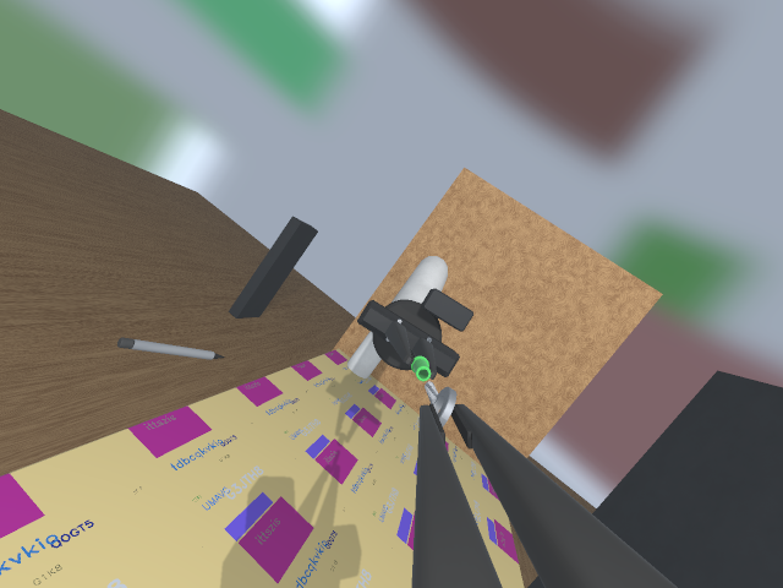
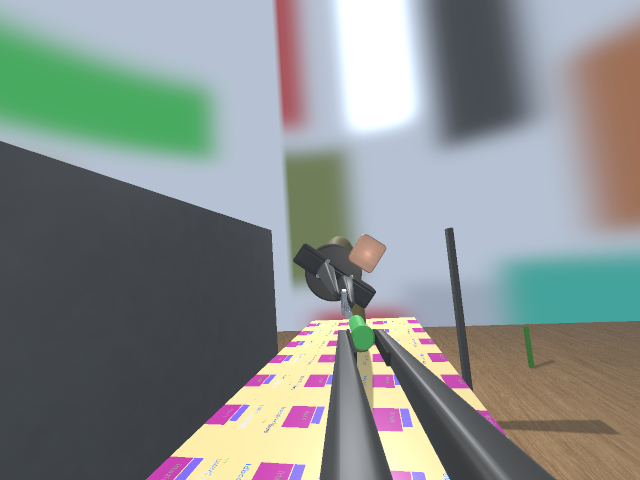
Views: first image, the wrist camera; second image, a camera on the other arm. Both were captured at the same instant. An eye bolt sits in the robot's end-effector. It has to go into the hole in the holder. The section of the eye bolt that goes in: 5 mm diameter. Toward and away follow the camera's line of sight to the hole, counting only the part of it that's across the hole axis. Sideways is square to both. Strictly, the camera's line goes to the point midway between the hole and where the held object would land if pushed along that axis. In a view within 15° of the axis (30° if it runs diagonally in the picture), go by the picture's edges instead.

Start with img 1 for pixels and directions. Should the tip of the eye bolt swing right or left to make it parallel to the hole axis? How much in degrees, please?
0°
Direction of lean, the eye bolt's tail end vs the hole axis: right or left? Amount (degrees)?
0°
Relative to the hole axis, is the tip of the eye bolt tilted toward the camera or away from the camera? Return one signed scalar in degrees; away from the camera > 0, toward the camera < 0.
0
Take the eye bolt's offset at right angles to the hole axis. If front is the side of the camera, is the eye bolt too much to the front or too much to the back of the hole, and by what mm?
Too much to the back, 2.3 mm.
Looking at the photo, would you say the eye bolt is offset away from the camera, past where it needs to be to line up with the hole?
Yes
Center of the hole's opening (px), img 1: (423,374)
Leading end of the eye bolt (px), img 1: (429,386)
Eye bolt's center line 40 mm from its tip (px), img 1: (442,414)
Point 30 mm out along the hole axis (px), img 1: (430,389)
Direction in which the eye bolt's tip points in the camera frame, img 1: [-0.01, 0.01, 1.00]
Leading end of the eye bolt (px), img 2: (349,315)
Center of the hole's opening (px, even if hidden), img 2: (356,322)
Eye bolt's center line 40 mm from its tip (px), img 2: (343,300)
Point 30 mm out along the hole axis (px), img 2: (350,308)
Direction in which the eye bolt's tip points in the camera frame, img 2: [0.00, 0.01, -1.00]
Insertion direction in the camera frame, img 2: [0.00, 0.00, -1.00]
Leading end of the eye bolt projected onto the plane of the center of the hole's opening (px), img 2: (352,324)
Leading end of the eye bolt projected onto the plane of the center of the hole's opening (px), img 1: (425,377)
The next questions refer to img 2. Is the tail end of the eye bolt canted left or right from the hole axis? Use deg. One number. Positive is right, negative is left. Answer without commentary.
0
